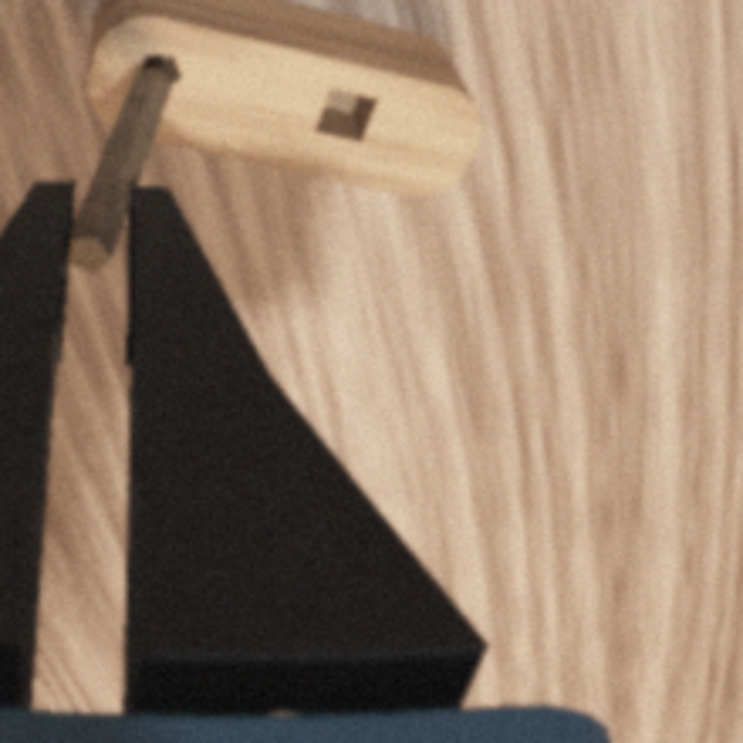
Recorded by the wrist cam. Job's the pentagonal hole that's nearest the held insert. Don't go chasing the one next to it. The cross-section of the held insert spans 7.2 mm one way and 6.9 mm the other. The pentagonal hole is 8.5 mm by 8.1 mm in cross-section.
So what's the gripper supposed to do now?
Swing the held insert's rear end 12 degrees right and 5 degrees closer to the camera, pivoting on its tip. Turn it 11 degrees clockwise, as seen from its rear end. Move the held insert 2 mm right. Then push it straight in.
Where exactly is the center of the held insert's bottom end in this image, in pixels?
[152, 84]
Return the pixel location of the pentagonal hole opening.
[159, 72]
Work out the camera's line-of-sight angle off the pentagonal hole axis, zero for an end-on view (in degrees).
26
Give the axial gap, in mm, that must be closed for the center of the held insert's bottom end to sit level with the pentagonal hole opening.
6 mm
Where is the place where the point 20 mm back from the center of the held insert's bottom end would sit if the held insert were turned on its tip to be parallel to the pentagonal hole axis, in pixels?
[153, 138]
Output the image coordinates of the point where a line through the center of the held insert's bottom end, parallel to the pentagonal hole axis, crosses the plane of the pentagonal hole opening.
[151, 70]
